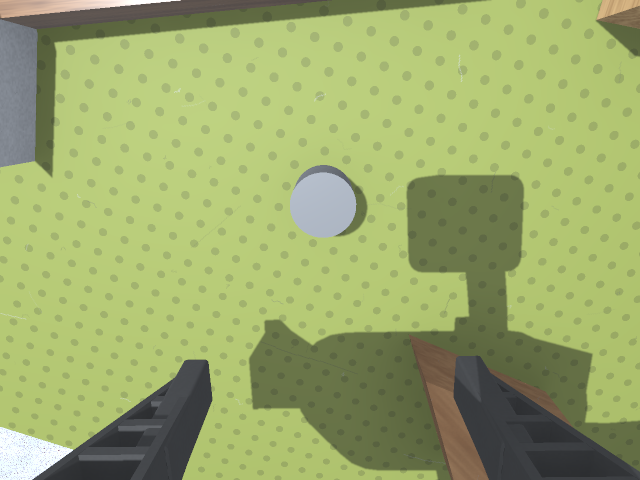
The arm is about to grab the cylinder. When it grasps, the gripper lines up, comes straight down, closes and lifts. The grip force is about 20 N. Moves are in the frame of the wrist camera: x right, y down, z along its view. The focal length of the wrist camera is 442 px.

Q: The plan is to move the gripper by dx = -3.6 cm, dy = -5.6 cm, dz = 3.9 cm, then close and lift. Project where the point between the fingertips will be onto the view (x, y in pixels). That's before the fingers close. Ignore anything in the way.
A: (234, 201)

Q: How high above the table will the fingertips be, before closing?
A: 0.6 cm

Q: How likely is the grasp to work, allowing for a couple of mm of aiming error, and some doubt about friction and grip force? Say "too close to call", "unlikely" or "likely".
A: unlikely
